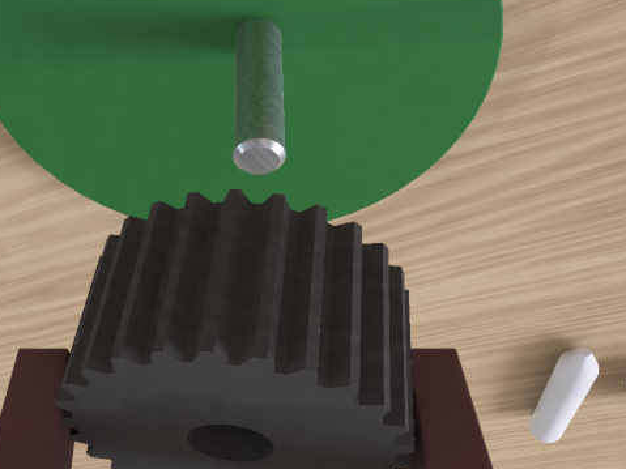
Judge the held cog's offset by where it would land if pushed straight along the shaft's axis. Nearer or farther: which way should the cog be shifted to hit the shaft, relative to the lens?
Farther
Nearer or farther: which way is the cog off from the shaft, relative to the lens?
Nearer
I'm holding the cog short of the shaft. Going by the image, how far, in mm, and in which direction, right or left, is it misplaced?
1.7 mm, left
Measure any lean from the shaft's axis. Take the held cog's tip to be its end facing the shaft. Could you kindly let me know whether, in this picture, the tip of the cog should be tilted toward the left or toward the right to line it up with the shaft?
The tip should be tilted toward the left.
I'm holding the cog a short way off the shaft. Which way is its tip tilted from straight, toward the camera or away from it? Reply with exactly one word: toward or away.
away
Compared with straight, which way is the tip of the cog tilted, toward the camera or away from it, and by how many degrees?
Away from the camera, 4.6°
